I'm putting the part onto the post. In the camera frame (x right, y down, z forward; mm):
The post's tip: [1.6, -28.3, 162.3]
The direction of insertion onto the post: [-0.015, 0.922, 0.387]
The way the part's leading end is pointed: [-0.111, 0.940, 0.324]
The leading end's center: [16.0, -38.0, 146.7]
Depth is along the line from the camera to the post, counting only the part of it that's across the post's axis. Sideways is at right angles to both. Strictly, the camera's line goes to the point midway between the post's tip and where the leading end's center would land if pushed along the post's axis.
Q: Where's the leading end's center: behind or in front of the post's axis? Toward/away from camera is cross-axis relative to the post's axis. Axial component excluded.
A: In front
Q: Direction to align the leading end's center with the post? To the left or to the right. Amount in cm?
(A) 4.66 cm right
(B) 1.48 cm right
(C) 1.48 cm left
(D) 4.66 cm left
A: C
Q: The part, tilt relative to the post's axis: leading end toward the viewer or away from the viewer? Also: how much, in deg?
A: Toward, 4.1°
